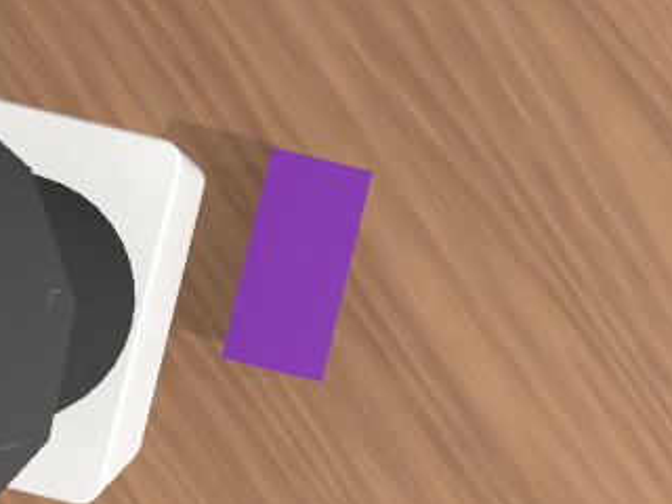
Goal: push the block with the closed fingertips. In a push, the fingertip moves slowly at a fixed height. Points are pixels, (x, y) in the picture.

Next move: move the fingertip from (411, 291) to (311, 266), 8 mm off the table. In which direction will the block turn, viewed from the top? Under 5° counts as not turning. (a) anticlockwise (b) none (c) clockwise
b
